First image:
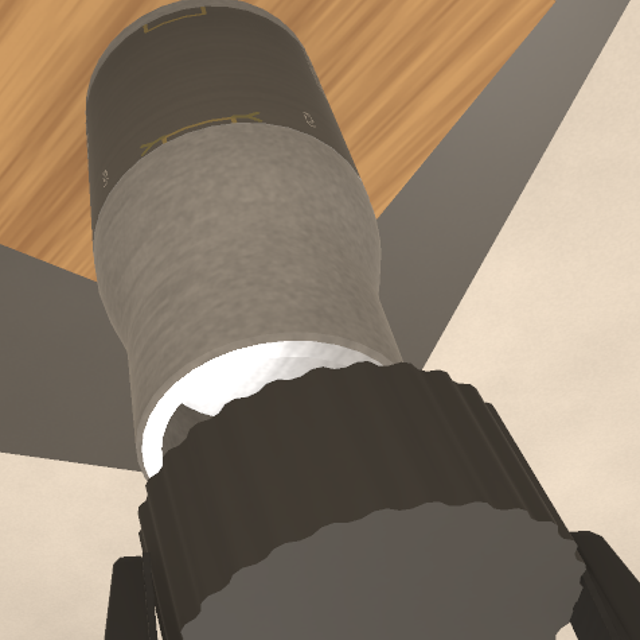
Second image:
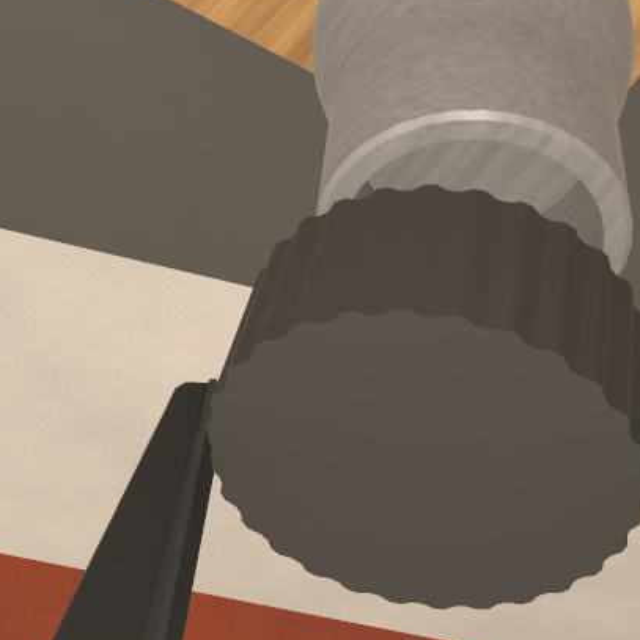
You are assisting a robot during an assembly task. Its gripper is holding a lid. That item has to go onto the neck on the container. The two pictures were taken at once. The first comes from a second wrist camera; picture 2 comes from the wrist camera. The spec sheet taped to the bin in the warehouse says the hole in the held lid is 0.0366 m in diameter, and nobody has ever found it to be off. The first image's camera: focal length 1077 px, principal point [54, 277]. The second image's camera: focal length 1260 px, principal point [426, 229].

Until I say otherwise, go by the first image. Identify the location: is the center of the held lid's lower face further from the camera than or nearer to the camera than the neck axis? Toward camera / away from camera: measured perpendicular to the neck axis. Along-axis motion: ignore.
nearer
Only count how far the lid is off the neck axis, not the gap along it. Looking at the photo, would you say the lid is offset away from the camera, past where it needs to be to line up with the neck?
No
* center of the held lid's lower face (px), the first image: [321, 496]
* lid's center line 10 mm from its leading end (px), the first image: [351, 572]
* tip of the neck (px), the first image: [277, 443]
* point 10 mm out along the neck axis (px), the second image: [473, 307]
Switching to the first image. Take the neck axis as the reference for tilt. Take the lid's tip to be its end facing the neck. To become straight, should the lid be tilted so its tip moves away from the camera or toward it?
It should be tilted so its tip moves away from the camera.
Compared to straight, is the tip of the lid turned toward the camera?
Yes
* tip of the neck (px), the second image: [473, 242]
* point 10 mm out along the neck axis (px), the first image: [292, 507]
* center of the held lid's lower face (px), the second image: [446, 345]
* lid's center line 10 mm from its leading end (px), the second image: [433, 416]
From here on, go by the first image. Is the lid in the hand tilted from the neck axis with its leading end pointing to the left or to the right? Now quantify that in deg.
left, 6 deg
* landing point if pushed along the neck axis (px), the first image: [301, 419]
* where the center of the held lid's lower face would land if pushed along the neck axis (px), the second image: [447, 267]
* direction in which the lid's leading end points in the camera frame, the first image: [-0.13, -0.63, 0.76]
